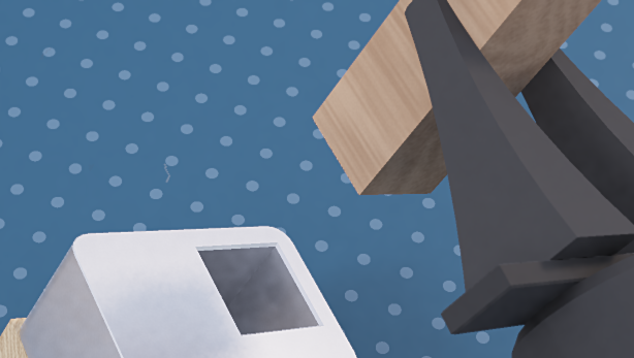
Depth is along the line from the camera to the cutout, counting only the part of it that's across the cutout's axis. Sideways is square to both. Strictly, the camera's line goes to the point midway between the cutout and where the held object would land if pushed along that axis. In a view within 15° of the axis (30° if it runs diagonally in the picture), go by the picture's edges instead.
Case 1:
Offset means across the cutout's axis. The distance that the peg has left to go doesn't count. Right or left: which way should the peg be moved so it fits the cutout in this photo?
left
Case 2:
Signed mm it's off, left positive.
-1.5 mm
